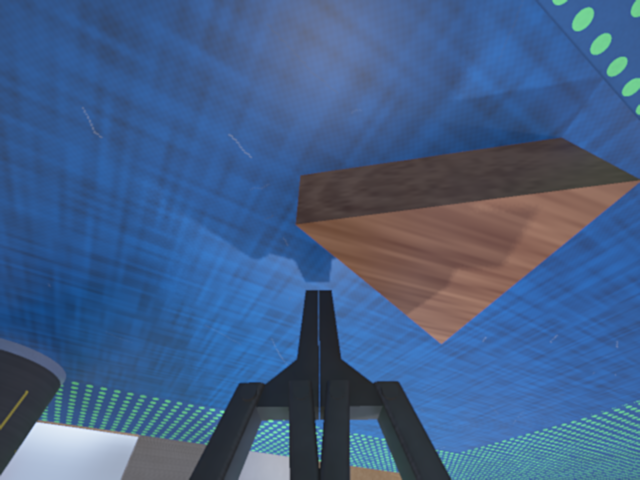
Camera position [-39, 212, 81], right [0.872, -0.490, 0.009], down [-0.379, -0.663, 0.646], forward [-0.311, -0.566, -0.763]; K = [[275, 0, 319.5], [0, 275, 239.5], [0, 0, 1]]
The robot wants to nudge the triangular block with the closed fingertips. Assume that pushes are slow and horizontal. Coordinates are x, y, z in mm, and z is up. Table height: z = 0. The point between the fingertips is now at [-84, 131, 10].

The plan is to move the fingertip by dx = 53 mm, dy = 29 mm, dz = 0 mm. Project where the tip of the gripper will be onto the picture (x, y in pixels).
[428, 189]

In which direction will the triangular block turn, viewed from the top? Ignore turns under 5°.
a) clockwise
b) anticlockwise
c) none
a

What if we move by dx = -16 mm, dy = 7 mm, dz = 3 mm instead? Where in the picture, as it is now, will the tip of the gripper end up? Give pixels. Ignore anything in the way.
[277, 306]
